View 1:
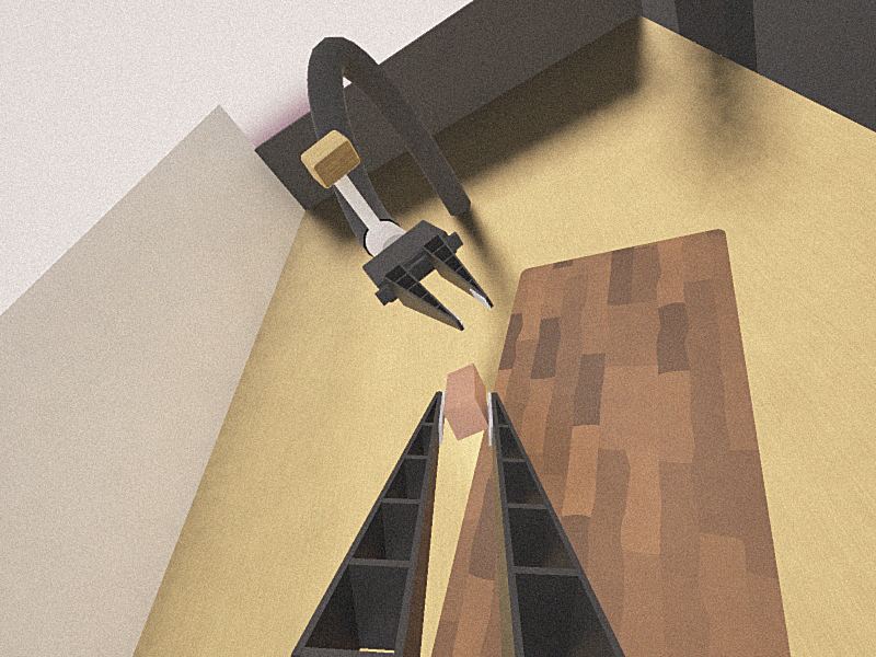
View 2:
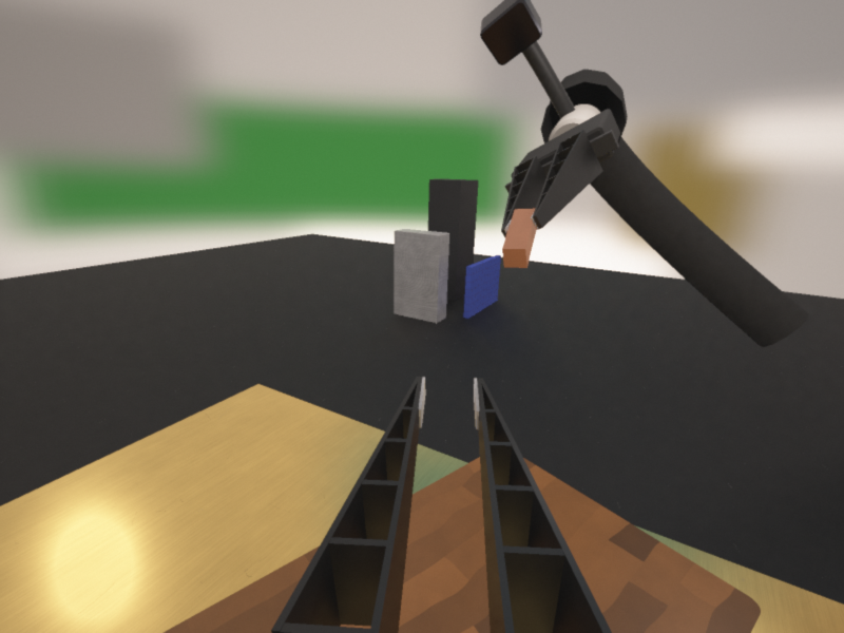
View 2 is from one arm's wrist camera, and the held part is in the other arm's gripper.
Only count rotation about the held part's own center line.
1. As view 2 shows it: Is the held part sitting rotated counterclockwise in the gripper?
no
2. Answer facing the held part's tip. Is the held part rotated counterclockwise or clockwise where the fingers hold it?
clockwise
